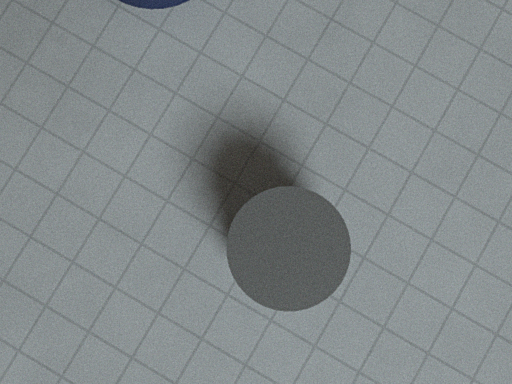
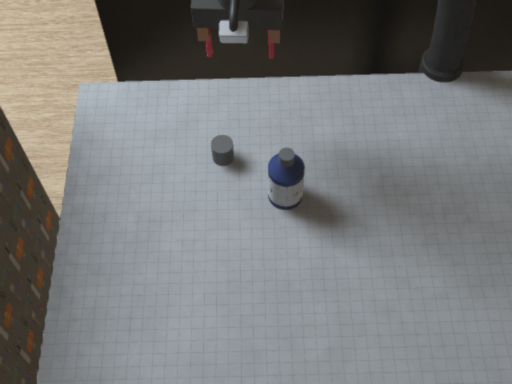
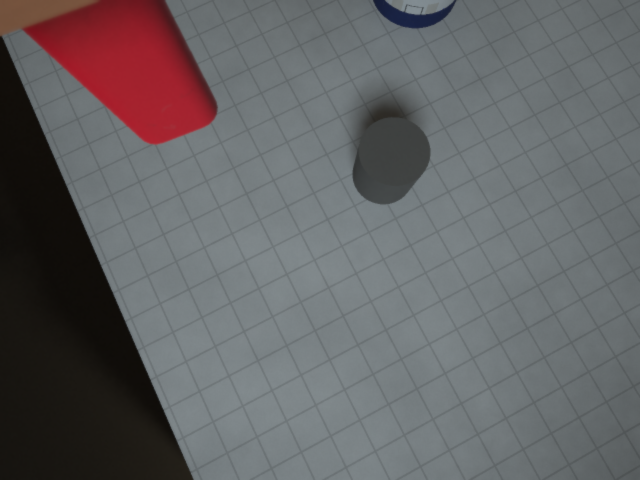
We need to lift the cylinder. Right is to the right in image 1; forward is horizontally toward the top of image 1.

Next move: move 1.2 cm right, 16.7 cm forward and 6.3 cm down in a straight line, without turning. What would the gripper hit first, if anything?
Nothing
